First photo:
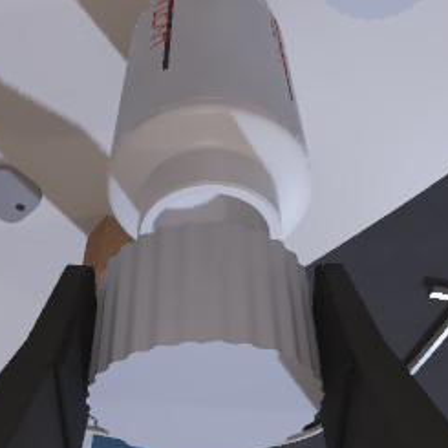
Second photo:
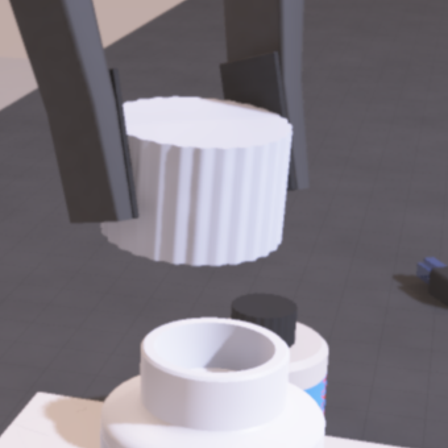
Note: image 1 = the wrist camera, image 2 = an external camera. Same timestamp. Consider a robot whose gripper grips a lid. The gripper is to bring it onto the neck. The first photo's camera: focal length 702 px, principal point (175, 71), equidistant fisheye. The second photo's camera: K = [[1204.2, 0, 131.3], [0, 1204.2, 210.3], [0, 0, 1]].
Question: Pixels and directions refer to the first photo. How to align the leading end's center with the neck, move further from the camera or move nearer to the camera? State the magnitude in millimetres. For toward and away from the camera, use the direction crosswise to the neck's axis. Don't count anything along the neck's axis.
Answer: 9.0 mm further

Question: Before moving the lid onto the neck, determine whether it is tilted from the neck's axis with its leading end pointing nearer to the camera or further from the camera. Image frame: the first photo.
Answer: nearer

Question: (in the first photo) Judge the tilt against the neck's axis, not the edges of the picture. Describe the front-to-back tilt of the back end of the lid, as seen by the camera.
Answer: Leaning away from the camera

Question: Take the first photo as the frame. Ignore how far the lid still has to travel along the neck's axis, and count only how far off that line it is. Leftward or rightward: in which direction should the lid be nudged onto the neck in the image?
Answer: Rightward

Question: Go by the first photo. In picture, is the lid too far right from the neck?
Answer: No
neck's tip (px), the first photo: (210, 239)
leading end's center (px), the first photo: (203, 294)
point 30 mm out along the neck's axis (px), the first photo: (211, 339)
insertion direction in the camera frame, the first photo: [0.03, -0.50, 0.87]
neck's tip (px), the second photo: (214, 346)
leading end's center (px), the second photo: (190, 231)
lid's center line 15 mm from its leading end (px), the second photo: (195, 168)
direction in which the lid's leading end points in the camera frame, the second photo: [-0.05, 0.94, 0.34]
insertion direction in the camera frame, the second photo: [-0.01, 0.95, 0.31]
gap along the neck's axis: 25.5 mm
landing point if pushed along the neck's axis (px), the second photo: (187, 333)
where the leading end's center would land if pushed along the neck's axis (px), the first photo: (203, 210)

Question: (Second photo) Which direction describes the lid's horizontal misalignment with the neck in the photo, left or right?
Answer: Left

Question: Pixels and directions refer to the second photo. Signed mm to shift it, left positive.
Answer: -6.4 mm
